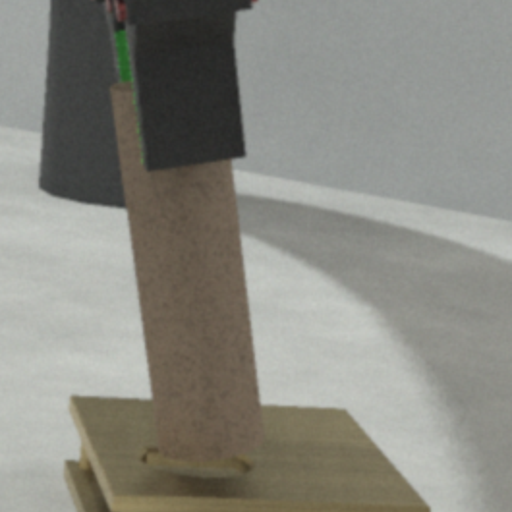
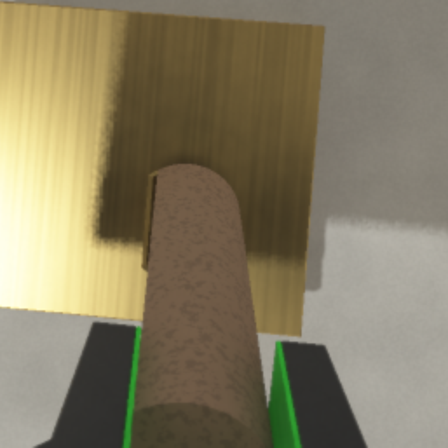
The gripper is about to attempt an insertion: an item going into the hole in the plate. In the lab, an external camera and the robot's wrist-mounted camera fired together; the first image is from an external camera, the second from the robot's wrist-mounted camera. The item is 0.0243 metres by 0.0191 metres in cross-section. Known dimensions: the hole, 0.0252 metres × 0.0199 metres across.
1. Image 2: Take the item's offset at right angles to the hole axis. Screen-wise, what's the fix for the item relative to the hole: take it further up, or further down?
Take it further down on the screen.
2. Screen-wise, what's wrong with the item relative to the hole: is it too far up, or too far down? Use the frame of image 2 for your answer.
It's too far up on the screen.
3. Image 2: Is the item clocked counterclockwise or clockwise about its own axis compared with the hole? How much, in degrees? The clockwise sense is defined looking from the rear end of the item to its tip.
0°
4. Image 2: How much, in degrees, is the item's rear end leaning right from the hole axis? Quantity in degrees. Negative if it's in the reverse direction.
-1
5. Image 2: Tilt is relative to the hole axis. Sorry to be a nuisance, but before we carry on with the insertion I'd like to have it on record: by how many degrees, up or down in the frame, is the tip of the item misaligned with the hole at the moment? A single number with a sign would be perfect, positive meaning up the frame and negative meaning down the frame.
+13°
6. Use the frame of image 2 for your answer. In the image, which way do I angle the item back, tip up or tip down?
Tip down
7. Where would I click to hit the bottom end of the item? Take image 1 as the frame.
(211,443)
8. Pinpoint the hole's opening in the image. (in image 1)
(196,459)
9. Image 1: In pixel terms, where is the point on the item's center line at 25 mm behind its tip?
(198,339)
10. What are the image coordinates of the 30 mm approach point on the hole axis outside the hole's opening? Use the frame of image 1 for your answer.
(209,332)
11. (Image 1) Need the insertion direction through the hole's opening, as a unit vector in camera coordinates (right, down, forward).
[-0.11, 0.96, 0.26]
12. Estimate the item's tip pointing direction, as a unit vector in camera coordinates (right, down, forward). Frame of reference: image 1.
[0.11, 0.95, 0.30]
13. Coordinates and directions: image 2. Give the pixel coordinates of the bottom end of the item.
(185,215)
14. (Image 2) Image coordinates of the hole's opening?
(181,224)
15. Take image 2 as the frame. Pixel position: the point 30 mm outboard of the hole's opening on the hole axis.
(181,257)
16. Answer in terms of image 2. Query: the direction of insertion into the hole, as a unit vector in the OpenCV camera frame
[0.06, 0.01, 1.00]
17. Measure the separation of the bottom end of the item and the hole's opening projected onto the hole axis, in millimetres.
4.1
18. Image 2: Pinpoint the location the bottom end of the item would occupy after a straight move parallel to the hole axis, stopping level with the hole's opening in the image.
(185,211)
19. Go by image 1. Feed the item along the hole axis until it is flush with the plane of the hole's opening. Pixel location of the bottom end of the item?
(210,460)
